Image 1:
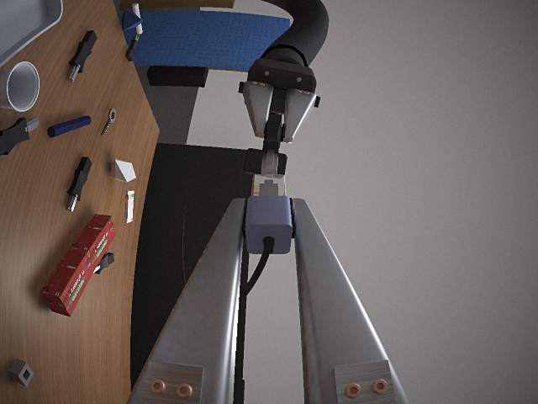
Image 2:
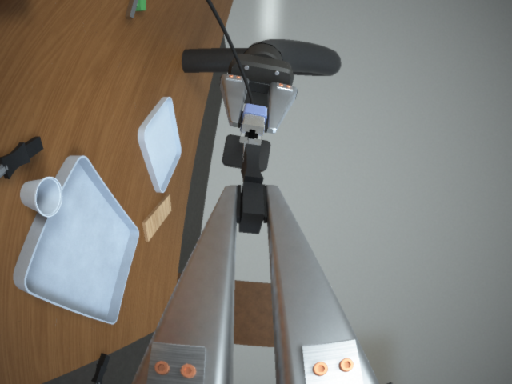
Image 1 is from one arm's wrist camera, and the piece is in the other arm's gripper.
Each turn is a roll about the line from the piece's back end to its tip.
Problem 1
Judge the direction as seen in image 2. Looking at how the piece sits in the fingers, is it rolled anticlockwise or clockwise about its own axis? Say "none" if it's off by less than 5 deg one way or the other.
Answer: clockwise
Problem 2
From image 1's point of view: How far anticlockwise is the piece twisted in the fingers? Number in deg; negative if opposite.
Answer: 10
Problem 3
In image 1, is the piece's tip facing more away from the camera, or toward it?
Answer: toward
